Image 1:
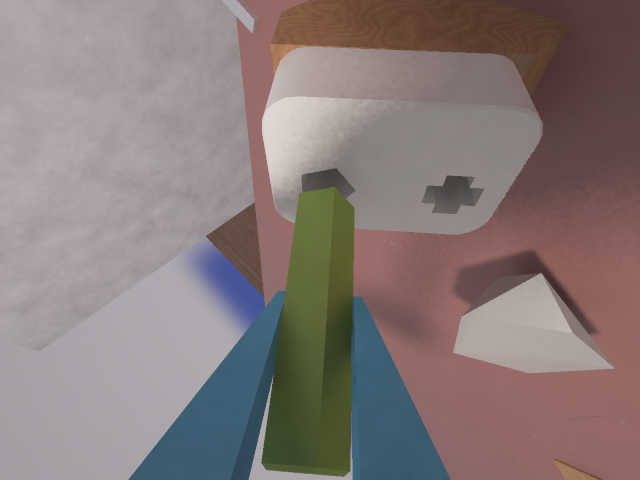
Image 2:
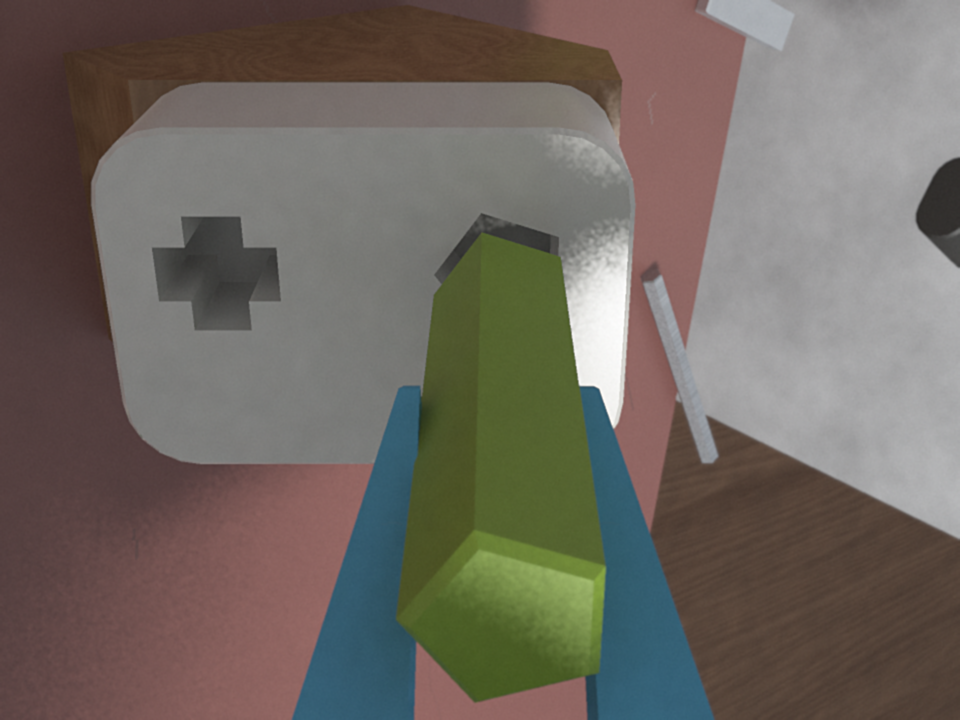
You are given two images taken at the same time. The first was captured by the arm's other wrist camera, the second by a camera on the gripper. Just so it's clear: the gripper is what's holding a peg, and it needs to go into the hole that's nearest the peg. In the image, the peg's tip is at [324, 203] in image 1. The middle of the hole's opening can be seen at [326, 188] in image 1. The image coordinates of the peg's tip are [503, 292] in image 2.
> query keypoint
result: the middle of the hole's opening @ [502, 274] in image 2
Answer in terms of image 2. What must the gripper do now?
It's lined up and straight, so guide it straight in.
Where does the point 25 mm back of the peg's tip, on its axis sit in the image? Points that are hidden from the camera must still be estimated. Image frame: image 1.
[319, 268]
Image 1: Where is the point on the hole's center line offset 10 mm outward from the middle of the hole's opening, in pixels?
[323, 210]
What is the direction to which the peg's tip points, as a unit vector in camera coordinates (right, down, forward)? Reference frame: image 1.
[0.07, -0.82, 0.57]
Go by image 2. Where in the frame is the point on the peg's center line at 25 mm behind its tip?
[504, 369]
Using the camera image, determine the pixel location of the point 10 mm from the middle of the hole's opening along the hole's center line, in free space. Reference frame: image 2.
[503, 301]
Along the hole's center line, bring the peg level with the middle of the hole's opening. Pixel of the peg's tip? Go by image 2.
[502, 274]
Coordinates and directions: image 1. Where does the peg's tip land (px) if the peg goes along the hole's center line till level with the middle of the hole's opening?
[326, 189]
